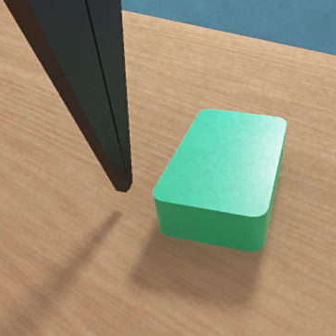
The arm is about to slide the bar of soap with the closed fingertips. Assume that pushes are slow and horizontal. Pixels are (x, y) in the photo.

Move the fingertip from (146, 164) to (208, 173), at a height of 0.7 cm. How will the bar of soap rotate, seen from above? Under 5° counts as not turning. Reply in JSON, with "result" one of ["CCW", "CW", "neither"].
{"result": "neither"}
